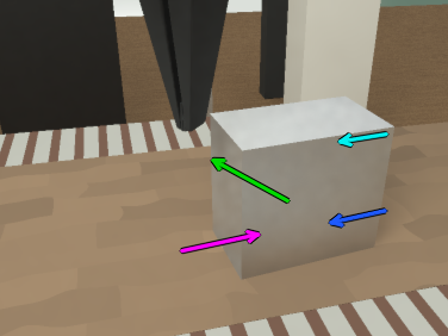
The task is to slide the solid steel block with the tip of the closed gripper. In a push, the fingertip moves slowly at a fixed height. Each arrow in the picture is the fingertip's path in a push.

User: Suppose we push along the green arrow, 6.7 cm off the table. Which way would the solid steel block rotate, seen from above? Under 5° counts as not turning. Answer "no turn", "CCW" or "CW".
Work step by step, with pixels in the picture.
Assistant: The push goes from (287, 200) to (213, 160).
In the picture, it goes mostly left.
The center of mass is at (295, 183). Projected to the push's height, it's at (297, 158).
The push's line passes below the center of mass.
Pushing left, below the center of mass, turns it clockwise.
Answer: CW
